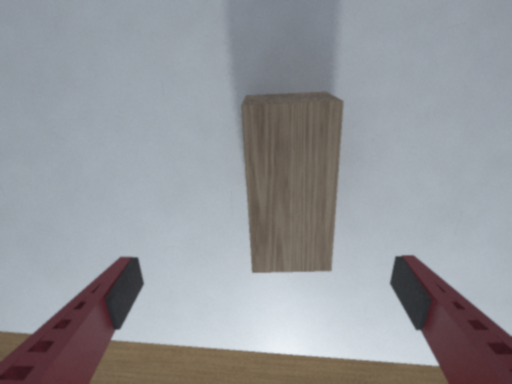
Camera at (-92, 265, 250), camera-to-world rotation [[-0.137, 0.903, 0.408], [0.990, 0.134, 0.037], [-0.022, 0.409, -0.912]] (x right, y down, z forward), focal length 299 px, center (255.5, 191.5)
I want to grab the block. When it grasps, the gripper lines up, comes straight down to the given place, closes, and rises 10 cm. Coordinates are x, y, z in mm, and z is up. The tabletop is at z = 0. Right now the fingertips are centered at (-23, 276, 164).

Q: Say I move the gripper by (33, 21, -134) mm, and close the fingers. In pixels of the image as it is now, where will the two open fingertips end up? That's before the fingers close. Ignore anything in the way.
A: (228, 199) and (339, 198)

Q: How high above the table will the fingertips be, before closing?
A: 29 mm

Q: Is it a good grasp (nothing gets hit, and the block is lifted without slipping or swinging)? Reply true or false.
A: true

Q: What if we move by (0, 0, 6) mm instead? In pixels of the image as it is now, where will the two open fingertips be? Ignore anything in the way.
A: (135, 280) and (398, 280)

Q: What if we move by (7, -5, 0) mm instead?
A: (128, 283) and (371, 283)

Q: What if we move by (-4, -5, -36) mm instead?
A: (158, 213) and (352, 211)

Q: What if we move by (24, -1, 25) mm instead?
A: (111, 378) and (395, 381)

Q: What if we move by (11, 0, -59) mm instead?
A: (181, 218) and (343, 216)

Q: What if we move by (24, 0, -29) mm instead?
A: (165, 270) and (351, 270)

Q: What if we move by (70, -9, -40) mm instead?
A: (154, 319) and (309, 319)

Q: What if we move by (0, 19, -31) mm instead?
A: (208, 231) and (405, 230)
